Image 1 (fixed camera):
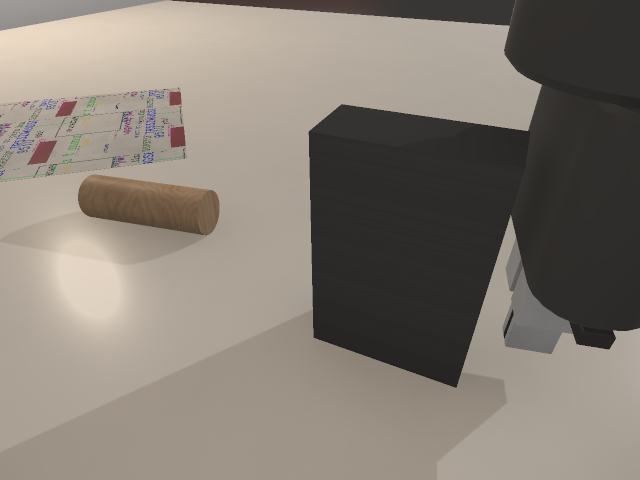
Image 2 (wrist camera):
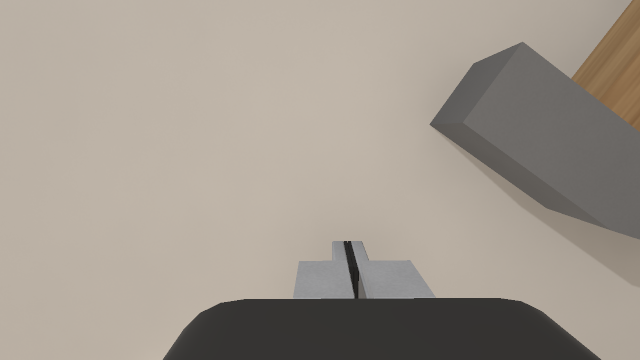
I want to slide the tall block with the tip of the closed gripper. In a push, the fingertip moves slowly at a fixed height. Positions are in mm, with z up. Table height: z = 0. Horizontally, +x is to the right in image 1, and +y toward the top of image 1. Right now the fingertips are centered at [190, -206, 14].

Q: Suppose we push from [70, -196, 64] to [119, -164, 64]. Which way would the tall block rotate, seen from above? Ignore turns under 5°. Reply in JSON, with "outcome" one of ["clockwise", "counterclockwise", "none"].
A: {"outcome": "clockwise"}
